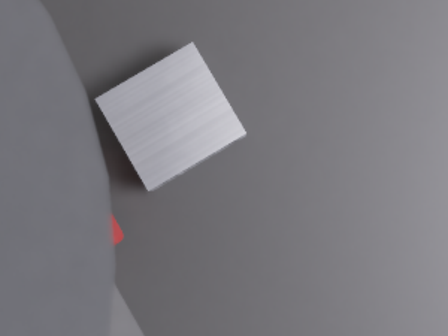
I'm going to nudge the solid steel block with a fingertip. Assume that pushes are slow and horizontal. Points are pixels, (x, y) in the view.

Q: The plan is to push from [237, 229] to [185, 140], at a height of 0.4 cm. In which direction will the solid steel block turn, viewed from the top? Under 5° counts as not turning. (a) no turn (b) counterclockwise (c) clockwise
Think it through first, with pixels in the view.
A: In the view, it goes mostly up.
The center of mass is at [172, 117].
The push's line passes through the center of mass.
Pushing up, through the center of mass, slides it with almost no turn.
Answer: a
